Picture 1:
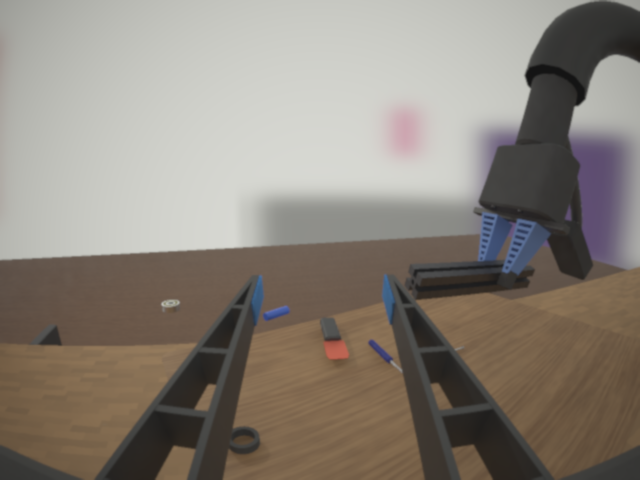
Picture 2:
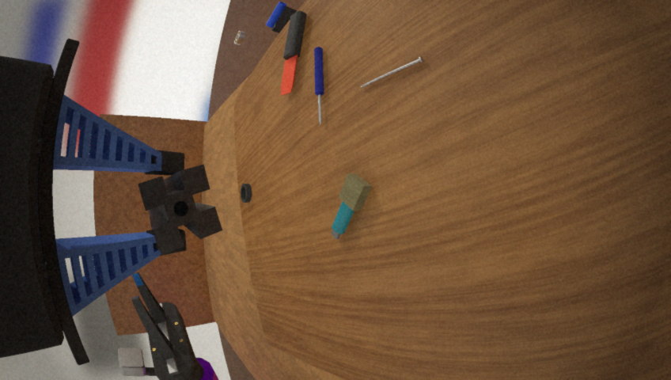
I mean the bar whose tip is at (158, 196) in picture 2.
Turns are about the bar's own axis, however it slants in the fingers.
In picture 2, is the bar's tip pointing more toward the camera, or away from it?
away
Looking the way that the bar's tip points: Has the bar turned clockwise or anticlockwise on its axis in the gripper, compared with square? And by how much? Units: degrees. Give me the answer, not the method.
16.5° anticlockwise
